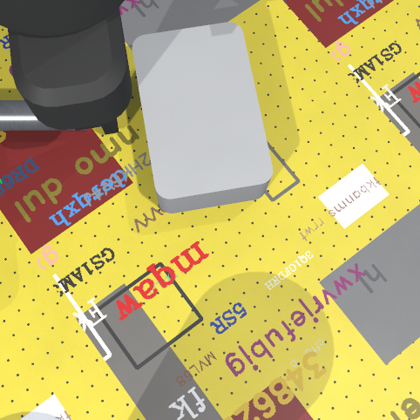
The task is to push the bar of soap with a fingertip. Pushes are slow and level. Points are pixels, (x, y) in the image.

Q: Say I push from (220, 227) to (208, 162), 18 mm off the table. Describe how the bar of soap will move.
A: It slides along with almost no turn.
